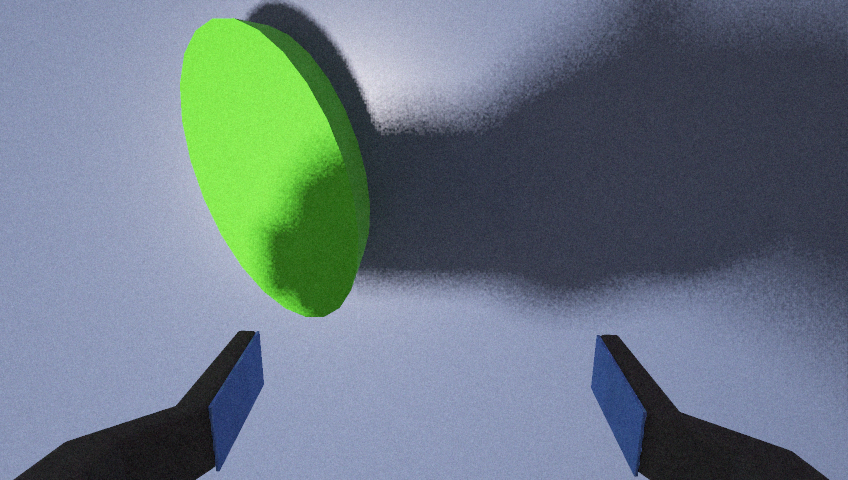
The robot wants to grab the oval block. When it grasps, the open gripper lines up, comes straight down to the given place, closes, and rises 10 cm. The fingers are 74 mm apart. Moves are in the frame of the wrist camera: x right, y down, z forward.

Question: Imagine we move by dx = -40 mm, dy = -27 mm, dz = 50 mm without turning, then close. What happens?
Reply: It's held firmly, and lifts cleanly.

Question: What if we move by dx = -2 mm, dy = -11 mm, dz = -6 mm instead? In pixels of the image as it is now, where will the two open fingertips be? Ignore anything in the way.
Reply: (242, 311) and (590, 314)

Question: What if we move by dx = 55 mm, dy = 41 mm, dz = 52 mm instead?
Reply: (483, 453) and (720, 456)

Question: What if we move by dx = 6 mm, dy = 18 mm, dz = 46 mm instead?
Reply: (324, 387) and (569, 390)

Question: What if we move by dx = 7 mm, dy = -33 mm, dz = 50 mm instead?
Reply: (330, 219) and (568, 221)

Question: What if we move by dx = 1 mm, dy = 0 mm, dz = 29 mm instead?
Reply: (294, 336) and (564, 339)

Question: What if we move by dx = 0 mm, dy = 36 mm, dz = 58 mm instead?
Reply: (312, 433) and (540, 436)

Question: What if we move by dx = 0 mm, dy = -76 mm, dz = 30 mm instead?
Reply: (293, 59) and (560, 61)
